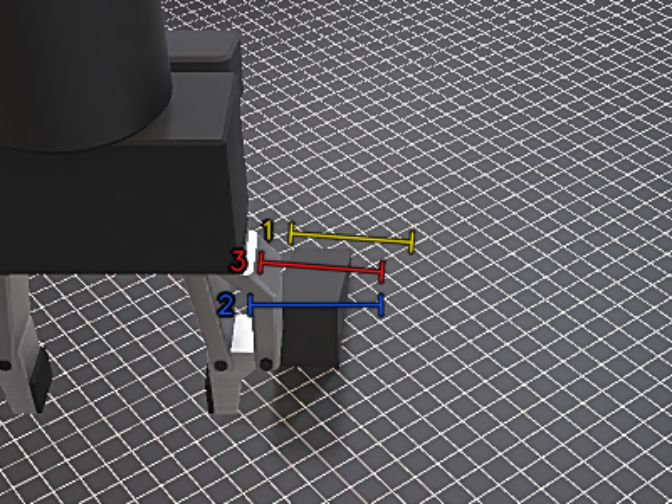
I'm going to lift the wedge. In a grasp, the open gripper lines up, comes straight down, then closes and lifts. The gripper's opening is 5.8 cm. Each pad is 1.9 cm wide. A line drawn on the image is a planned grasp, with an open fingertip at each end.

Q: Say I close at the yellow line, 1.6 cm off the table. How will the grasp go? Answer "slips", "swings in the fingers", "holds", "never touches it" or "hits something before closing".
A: never touches it
